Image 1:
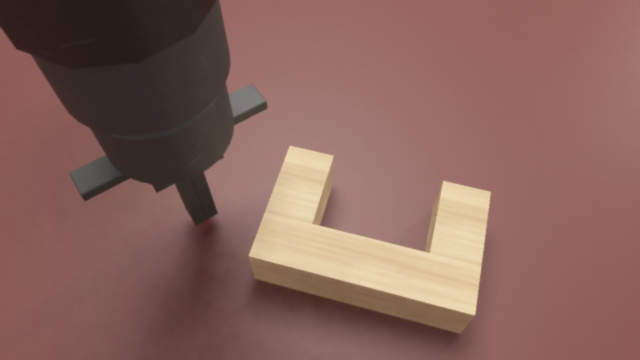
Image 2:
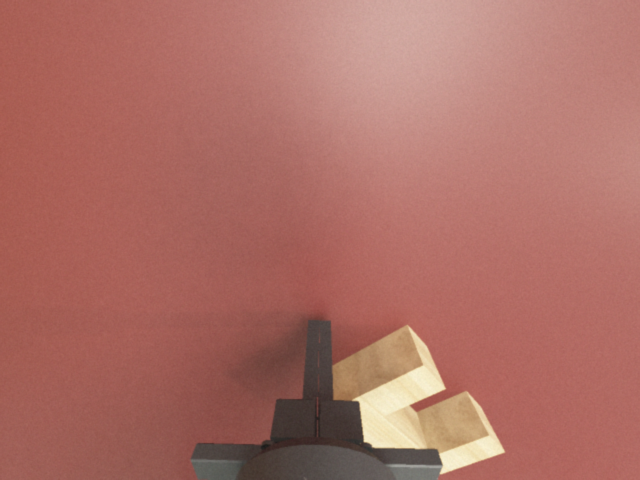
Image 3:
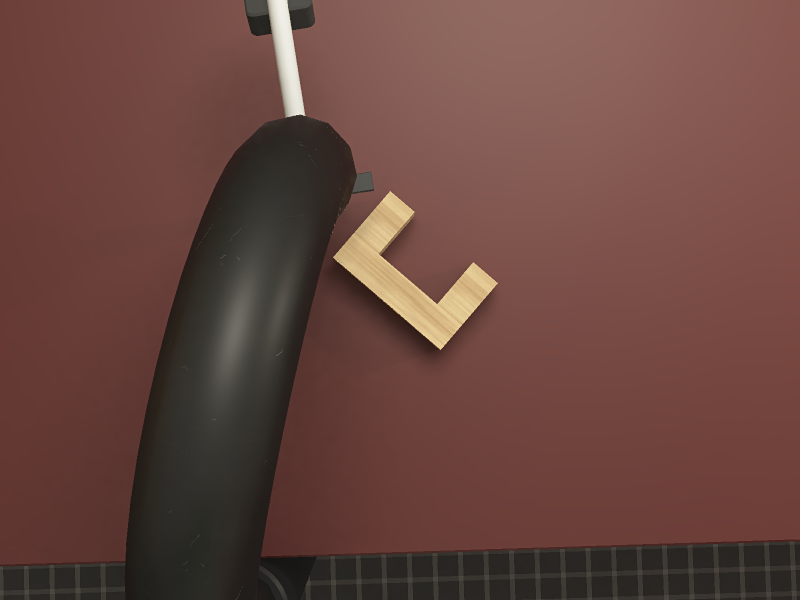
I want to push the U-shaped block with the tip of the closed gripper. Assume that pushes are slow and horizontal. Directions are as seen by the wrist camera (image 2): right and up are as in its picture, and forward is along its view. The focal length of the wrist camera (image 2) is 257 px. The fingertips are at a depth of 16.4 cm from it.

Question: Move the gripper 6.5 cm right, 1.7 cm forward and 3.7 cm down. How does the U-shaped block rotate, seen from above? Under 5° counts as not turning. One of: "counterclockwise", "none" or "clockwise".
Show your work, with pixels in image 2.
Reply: The push goes from [319, 325] to [411, 370].
In image 2, it goes mostly right.
The center of mass is at [404, 413]. Projected to the push's height, it's at [401, 400].
The push's line passes above the center of mass.
Pushing right, above the center of mass, turns it clockwise.
Answer: clockwise
